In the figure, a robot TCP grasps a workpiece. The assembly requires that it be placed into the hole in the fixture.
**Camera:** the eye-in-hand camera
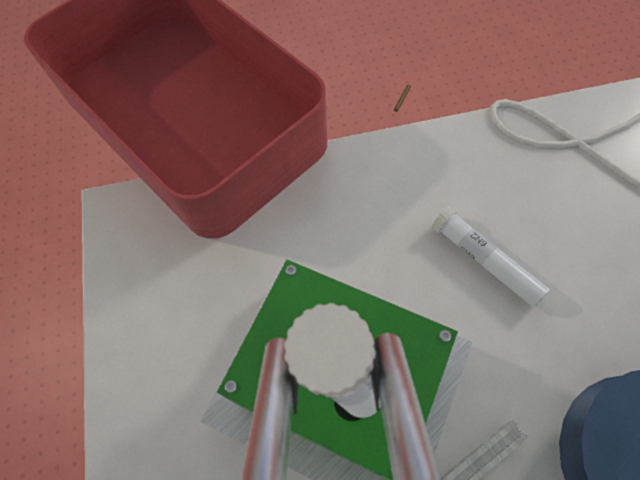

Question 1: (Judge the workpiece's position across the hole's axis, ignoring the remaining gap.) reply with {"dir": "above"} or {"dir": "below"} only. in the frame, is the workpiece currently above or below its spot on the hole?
{"dir": "below"}

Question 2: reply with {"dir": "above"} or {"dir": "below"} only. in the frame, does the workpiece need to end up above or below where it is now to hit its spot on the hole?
{"dir": "above"}

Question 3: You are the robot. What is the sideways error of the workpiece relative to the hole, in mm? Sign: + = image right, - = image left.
+3.2 mm

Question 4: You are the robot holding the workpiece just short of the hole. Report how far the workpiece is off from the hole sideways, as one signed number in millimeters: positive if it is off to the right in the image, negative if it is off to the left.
+3.2 mm

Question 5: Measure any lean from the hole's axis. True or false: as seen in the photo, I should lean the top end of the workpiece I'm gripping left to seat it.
False

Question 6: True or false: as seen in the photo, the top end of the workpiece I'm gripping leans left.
True

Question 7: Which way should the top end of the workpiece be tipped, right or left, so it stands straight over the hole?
It should be tipped right.
